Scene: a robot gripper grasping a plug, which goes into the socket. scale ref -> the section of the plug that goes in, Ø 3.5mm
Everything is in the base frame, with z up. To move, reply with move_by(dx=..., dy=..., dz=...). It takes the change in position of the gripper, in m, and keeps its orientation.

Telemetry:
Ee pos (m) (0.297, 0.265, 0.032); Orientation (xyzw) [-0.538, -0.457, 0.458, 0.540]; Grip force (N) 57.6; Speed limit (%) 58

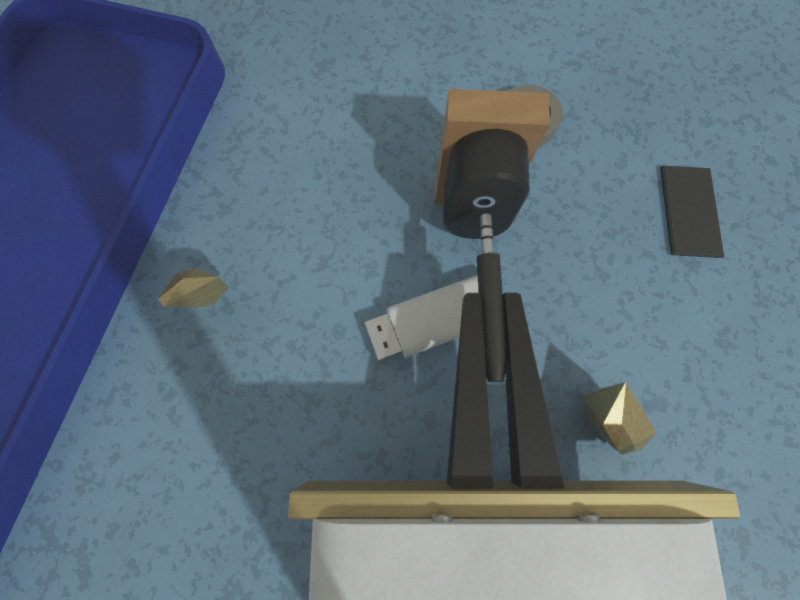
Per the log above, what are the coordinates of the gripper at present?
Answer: (0.297, 0.265, 0.032)
